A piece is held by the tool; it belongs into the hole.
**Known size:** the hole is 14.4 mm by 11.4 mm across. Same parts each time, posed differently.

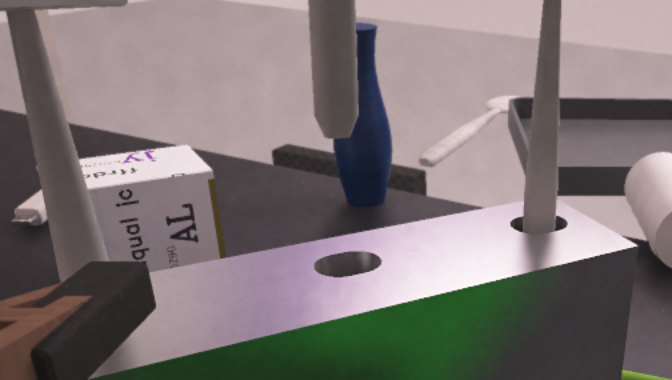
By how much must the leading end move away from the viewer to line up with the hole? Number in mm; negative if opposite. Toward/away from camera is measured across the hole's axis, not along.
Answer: 3.7

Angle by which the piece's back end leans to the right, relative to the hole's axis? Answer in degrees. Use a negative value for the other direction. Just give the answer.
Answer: 2

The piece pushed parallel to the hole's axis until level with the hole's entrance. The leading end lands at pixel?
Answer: (346, 271)

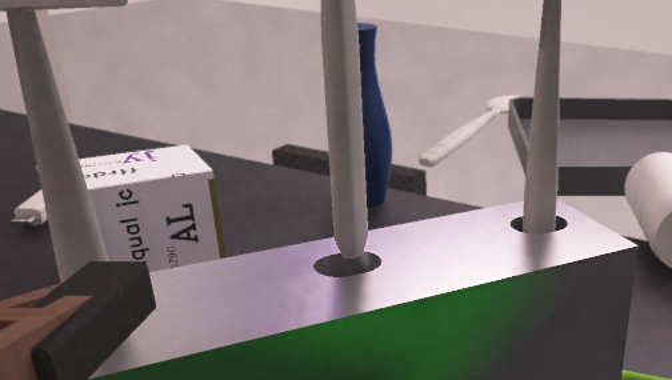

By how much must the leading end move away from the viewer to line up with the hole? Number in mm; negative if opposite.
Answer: -3.2

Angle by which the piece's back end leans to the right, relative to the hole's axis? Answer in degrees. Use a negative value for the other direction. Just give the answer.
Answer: 0

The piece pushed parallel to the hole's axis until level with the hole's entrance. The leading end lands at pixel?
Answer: (352, 257)

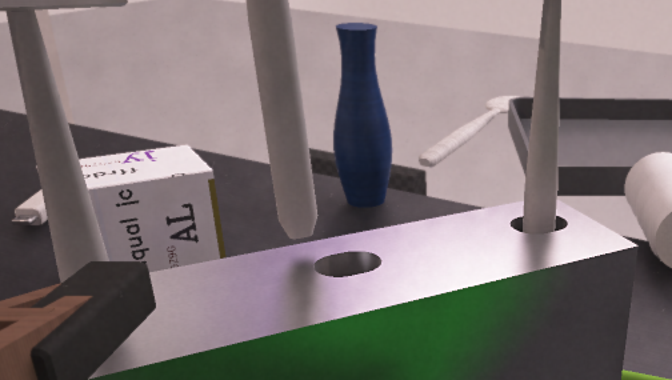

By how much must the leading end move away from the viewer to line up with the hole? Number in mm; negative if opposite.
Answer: -8.6

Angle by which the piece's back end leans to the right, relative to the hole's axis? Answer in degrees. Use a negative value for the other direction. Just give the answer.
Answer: -2

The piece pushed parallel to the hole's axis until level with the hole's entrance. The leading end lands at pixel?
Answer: (302, 249)

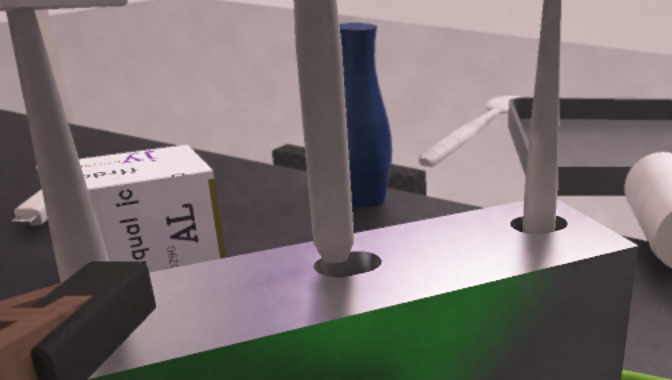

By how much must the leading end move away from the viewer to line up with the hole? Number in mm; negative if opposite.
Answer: -0.8

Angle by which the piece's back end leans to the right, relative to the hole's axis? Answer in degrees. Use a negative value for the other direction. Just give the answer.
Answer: 0

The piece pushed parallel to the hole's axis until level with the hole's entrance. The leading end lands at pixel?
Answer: (335, 262)

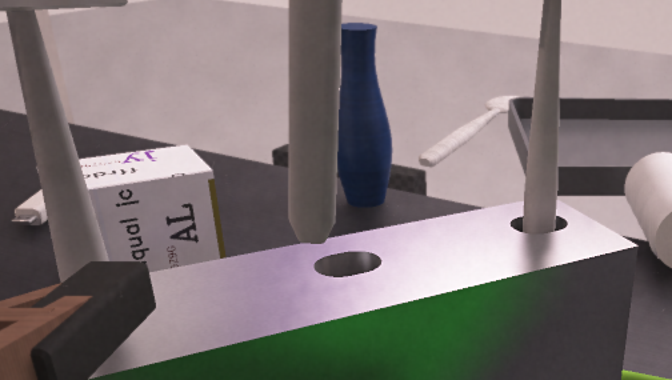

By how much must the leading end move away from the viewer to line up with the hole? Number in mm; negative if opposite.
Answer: 15.0

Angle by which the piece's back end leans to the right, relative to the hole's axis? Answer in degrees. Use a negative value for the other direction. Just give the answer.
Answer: 5

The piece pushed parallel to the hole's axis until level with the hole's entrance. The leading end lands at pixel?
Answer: (317, 298)
